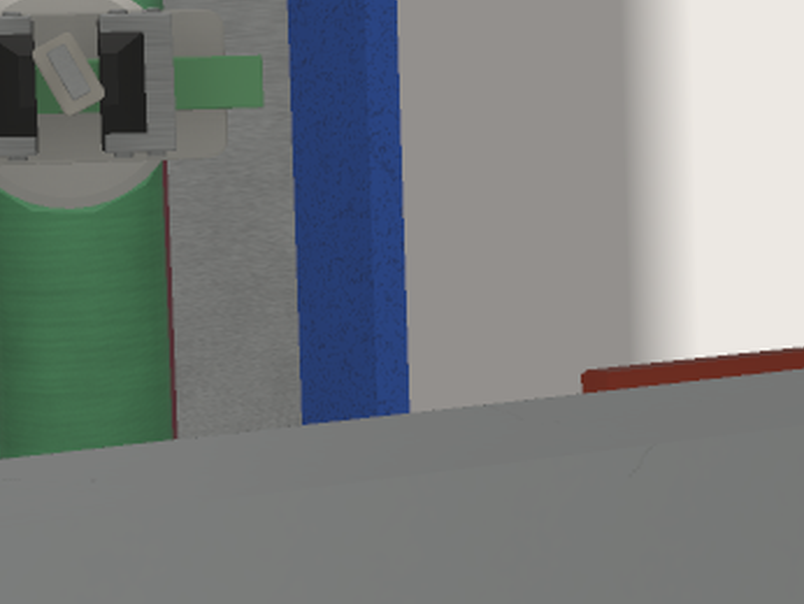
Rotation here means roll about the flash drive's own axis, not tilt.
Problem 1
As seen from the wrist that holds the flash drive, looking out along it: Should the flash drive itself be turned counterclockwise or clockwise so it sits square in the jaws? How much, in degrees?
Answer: Counterclockwise, 27°
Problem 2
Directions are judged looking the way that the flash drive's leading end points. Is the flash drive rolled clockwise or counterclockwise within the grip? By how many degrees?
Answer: Clockwise, 27°
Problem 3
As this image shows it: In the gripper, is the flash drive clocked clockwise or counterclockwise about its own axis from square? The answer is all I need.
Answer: Counterclockwise
